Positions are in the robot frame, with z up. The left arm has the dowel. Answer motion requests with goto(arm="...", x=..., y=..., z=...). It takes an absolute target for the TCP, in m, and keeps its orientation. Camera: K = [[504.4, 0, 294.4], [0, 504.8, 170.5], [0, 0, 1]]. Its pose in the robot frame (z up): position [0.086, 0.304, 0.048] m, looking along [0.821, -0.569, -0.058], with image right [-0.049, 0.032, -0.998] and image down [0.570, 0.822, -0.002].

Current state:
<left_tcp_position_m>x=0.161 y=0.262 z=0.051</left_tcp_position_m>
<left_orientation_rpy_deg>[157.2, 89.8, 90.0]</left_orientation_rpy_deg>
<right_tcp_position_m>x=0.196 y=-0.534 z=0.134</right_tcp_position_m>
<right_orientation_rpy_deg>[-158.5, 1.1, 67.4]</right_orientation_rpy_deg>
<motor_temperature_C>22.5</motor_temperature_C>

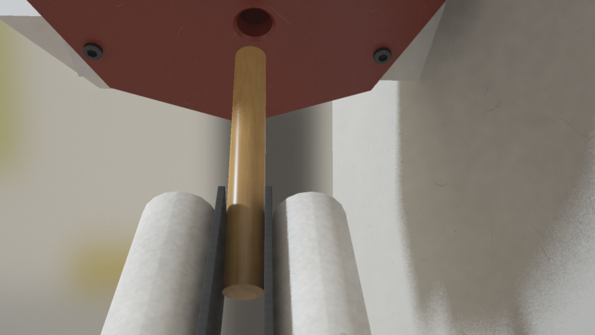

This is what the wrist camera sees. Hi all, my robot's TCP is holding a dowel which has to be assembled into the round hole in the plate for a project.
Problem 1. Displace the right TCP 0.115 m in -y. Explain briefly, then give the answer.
Now at x=0.196 y=-0.534 z=0.134
Move by x=0.000 y=-0.115 z=0.000
x: 0.196 + 0.000 = 0.196
y: -0.534 - 0.115 = -0.649
z: 0.134 + 0.000 = 0.134
So: goto(arm="right", x=0.196, y=-0.649, z=0.134)
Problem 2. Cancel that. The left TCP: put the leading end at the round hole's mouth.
goto(arm="left", x=0.161, y=0.251, z=0.050)
